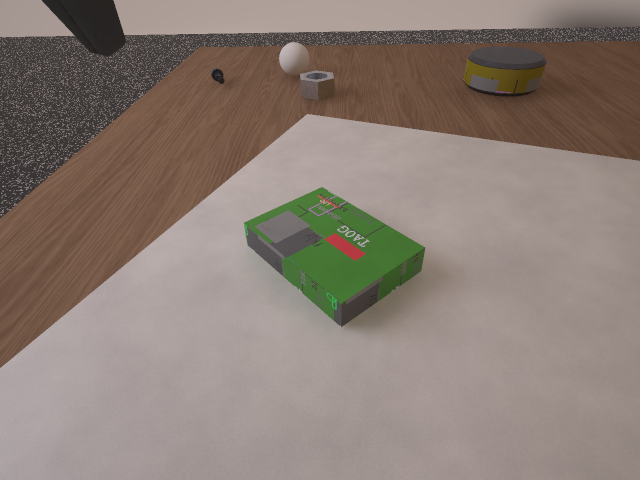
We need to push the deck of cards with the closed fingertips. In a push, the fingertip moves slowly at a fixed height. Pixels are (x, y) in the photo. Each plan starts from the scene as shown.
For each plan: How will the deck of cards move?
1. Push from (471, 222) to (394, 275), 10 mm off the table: It slides, and turns clockwise by about 25° (seen from above).
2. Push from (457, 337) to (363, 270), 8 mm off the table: It slides along with almost no turn.
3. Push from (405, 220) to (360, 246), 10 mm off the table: It slides, and turns clockwise by about 10° (seen from above).
